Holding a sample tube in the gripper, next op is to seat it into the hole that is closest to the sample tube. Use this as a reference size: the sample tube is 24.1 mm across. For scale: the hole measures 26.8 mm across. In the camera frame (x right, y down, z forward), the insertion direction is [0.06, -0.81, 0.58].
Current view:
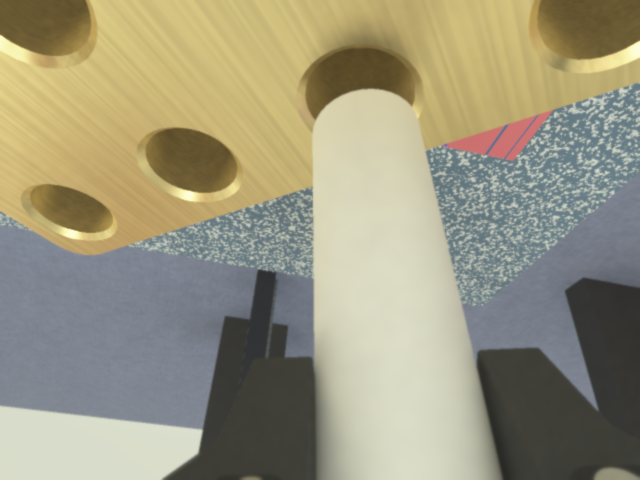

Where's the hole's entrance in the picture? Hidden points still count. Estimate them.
(359, 102)
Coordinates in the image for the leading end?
(365, 132)
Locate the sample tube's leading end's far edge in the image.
(364, 167)
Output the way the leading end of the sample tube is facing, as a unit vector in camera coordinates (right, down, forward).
[-0.01, -0.78, 0.62]
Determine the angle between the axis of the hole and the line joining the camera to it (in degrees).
38 degrees
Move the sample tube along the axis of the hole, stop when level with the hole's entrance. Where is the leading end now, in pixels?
(365, 102)
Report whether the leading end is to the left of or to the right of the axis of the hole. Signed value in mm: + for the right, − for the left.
1.3
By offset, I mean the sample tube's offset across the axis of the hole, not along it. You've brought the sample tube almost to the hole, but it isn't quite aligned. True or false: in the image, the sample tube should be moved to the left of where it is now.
True
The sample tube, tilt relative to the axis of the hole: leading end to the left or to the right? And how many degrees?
left, 4 degrees
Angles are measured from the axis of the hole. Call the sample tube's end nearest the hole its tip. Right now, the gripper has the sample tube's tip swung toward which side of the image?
Left
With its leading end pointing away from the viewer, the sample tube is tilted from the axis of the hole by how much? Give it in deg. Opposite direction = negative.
3
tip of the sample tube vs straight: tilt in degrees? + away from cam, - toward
+3°
